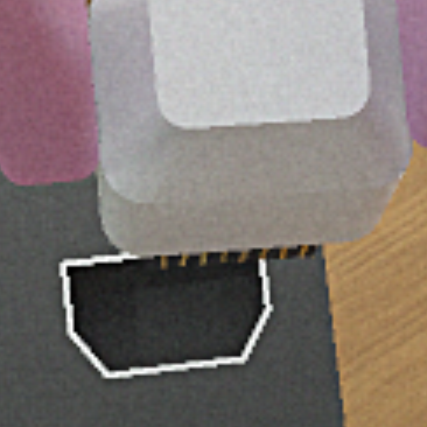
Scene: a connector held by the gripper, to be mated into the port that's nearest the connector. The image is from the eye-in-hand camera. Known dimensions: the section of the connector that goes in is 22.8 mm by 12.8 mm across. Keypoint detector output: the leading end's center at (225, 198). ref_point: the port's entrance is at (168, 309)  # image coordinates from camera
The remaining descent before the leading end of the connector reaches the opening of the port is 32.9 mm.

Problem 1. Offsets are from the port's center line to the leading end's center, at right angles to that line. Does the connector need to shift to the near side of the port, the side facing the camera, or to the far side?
near
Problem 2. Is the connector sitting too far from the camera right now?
Yes
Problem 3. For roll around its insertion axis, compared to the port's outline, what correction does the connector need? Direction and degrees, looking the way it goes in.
Counterclockwise 1.9°
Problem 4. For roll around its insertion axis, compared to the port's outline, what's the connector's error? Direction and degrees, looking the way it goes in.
Clockwise 1.9°
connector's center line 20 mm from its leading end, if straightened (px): (234, 109)
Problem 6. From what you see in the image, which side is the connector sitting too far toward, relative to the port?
The right
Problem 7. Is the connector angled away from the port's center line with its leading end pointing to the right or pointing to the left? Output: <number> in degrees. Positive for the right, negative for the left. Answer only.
-2.6
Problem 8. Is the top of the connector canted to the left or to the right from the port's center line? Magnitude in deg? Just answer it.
right, 2.6°
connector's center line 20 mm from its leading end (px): (245, 108)
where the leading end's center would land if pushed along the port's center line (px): (215, 302)
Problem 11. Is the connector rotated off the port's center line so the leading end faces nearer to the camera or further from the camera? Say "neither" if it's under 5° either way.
neither
